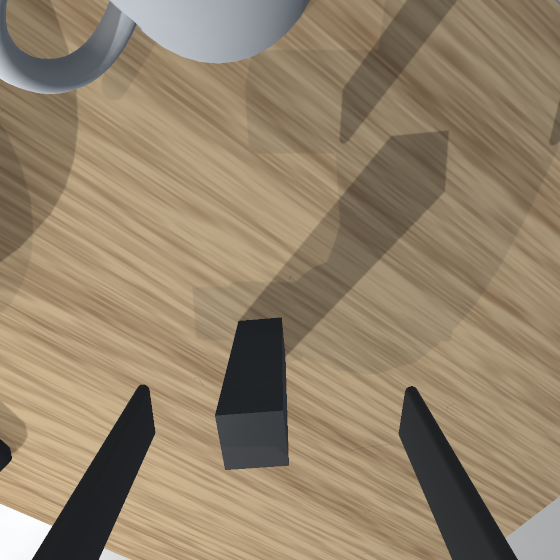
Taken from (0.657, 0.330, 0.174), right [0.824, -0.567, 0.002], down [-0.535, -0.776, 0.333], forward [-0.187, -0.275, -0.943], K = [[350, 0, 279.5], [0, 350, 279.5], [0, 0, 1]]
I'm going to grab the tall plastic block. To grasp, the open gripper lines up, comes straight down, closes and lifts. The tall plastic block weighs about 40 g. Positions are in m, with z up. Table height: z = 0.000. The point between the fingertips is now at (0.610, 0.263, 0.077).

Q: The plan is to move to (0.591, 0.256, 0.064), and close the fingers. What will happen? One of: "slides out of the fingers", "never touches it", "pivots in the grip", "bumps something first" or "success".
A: success

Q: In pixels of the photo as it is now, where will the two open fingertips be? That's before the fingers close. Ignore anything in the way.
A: (140, 422) and (356, 423)

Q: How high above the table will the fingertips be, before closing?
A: 0.064 m
